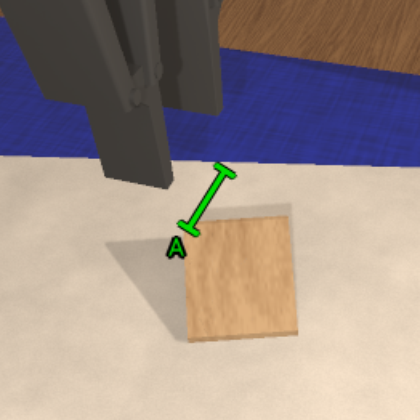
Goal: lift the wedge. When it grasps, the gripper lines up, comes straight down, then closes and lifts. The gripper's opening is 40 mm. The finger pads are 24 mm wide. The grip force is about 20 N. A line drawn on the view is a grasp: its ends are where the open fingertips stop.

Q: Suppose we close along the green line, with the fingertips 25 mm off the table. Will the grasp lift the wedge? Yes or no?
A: No
